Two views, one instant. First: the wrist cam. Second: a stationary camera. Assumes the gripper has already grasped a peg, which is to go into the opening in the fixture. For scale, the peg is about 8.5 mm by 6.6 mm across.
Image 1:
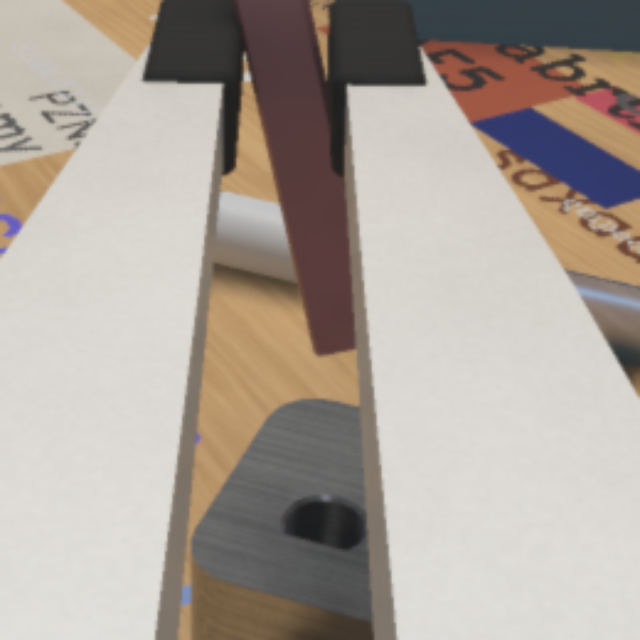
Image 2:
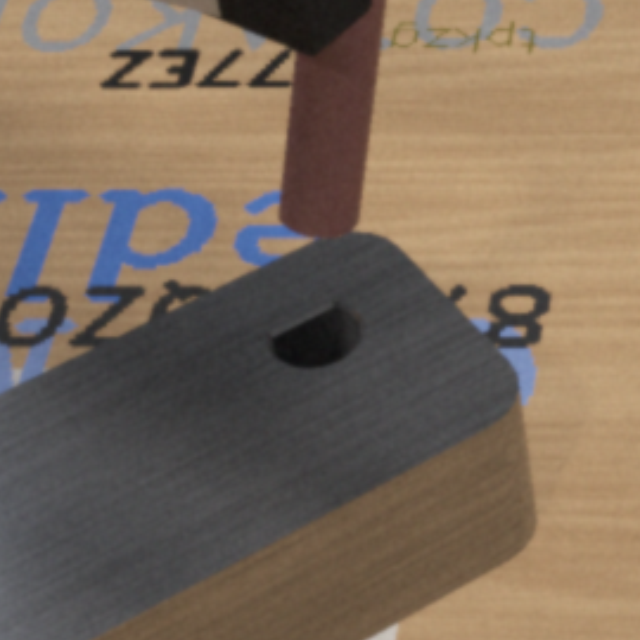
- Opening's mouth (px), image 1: (325, 523)
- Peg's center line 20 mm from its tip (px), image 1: (313, 188)
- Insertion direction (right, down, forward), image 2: [0.05, 0.79, 0.61]
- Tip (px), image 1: (347, 342)
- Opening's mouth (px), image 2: (315, 333)
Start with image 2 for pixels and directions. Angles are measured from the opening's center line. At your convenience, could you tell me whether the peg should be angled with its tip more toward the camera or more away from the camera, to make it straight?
Away
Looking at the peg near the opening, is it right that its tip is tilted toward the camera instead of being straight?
Yes
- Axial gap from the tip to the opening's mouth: 22 mm
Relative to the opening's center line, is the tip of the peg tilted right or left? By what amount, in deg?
14 degrees left
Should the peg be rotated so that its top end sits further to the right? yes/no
no
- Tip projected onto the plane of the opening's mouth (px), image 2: (346, 367)
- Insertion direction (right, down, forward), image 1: [-0.02, 0.94, 0.35]
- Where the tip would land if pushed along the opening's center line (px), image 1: (342, 490)
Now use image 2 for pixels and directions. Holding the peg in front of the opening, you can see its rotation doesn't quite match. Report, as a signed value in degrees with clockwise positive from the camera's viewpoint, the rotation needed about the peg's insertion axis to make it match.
+21 degrees
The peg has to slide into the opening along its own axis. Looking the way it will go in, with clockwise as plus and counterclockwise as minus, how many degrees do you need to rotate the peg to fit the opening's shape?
+21°
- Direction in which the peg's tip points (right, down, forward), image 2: [-0.16, 0.85, 0.50]
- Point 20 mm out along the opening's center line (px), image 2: (288, 194)
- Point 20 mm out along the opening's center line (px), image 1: (329, 383)
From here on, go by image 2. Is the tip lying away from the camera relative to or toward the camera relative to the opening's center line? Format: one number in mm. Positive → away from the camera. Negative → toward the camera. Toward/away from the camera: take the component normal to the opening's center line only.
-6
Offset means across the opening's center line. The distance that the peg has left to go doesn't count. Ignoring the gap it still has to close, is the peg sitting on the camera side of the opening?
Yes
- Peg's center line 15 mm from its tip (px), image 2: (332, 91)
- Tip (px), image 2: (318, 215)
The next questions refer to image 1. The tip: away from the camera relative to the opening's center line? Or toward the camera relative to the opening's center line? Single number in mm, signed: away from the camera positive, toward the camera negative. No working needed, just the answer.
+6
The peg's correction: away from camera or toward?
Toward the camera.
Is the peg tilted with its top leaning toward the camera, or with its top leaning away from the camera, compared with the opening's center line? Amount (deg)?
6 degrees away
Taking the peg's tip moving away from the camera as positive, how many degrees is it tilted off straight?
-6°
